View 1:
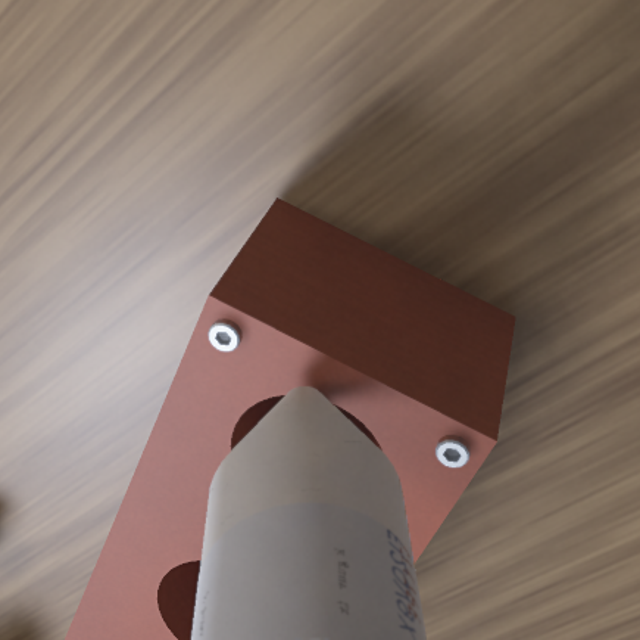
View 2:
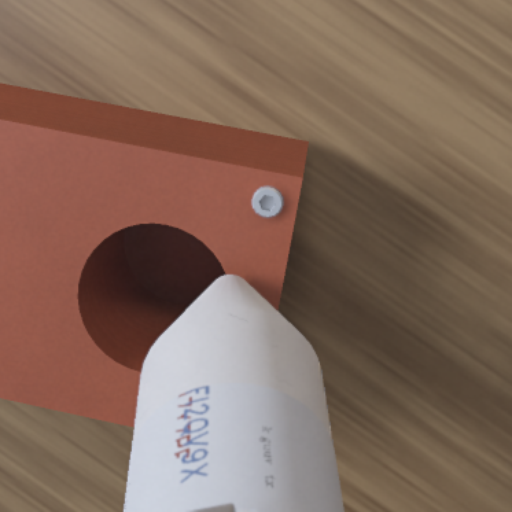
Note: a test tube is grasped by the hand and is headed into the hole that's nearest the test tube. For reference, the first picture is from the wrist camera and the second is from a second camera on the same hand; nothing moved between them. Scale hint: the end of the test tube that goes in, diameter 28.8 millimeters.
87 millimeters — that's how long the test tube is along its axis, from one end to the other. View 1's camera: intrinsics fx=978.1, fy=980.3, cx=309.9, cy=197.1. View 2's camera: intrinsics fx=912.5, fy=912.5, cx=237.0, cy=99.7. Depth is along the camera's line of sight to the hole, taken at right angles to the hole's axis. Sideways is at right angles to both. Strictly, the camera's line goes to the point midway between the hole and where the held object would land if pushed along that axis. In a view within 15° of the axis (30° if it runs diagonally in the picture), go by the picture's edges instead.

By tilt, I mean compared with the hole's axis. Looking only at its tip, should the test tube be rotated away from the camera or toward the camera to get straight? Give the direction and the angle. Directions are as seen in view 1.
Toward the camera, 9°

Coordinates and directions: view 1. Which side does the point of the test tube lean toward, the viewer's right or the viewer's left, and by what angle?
The viewer's left, 14°

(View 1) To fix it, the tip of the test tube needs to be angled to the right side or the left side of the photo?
It needs to be angled to the right side.

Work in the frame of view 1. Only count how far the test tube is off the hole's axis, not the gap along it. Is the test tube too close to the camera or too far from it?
Too close
